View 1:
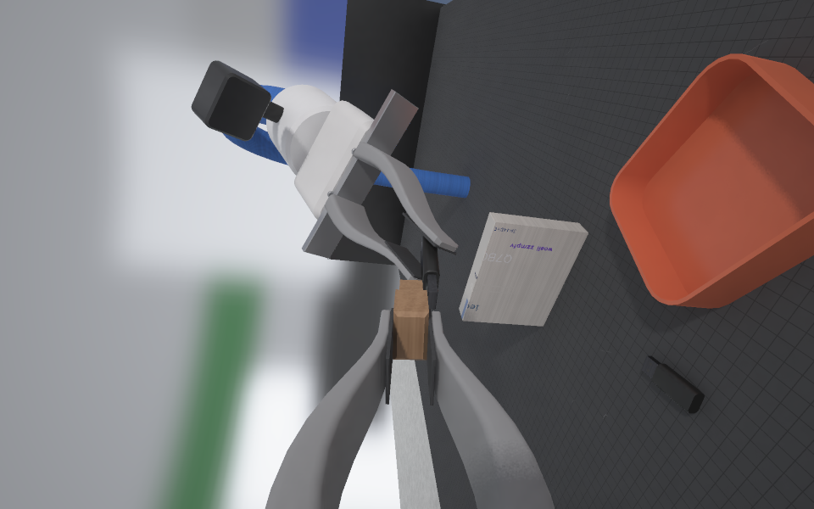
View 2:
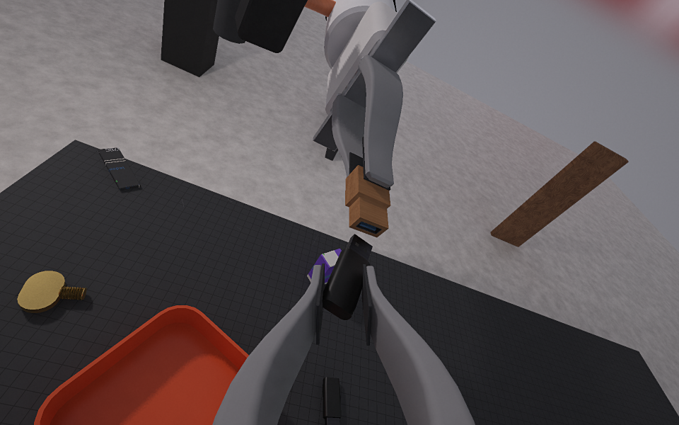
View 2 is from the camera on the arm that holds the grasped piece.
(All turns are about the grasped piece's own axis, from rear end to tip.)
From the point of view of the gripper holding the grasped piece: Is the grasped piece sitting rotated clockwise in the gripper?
Yes

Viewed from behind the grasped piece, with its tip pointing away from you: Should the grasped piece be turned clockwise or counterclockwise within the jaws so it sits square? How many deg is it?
30.8 deg counterclockwise
